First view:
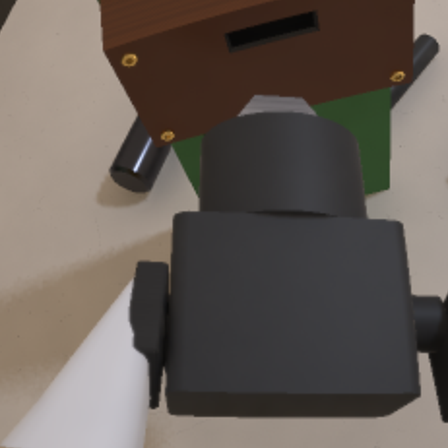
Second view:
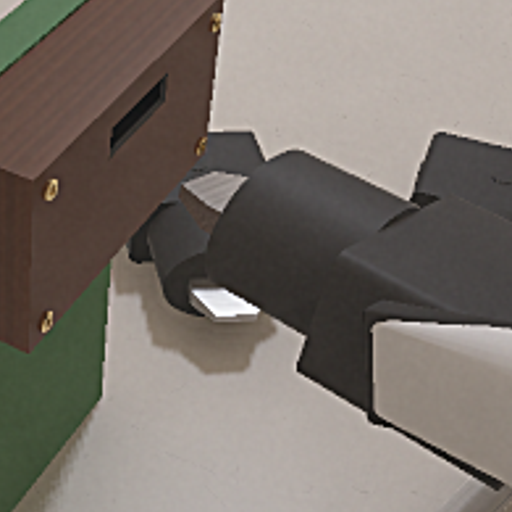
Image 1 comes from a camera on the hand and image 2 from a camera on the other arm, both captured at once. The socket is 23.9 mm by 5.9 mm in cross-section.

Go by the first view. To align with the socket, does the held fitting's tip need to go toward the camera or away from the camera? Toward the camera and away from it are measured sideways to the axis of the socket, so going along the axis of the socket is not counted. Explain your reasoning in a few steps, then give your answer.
The first view: tip at (277, 100), socket at (272, 31)
The second view: tip at (196, 184), socket at (139, 114)
Let g be the gap along the axis, d the offset away from the first view's camera, and s the offset to the right in the first view
s ≈ -4.3 mm
In the first view it looks 18.0 mm out along the axis: 0.68 g + 0.73 d + 0.01 s = 18.0
In the second view it looks 16.4 mm out along the axis: 0.94 g + 0.23 d + 0.26 s = 16.4
Solving: g = 16.3 mm, d = 9.5 mm
=> Toward
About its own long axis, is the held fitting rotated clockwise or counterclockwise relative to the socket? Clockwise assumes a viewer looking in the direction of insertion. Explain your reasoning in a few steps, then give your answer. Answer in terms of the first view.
Across its tip, its midline runs from (254, 98) to (301, 101)
Matched to the socket, that would run from (254, 102) to (301, 97)
So it's rolled about 16° clockwise
=> Clockwise
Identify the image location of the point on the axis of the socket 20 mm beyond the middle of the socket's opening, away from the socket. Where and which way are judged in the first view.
(289, 82)
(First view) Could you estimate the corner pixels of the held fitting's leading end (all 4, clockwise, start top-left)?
(254, 95), (302, 97), (300, 105), (253, 102)
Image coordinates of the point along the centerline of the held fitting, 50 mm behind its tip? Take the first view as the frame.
(285, 269)
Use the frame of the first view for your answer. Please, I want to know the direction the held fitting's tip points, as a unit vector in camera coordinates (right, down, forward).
[0.02, -0.93, 0.38]
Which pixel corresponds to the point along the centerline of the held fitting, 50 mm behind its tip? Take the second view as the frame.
(411, 296)
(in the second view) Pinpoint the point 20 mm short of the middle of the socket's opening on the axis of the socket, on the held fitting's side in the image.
(224, 144)
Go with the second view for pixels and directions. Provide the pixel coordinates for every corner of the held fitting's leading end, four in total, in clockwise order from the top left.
(181, 184), (214, 171), (211, 183), (178, 196)
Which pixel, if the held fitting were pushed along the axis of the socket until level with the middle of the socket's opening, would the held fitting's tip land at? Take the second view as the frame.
(128, 158)
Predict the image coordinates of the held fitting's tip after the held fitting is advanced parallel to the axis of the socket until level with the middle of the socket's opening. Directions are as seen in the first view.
(265, 58)
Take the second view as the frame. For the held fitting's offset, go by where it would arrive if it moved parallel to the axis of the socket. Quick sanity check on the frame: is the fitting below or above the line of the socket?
Below
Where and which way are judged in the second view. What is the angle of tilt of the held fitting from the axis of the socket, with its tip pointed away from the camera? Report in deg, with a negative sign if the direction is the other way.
8
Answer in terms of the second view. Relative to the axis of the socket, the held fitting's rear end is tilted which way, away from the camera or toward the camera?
Toward
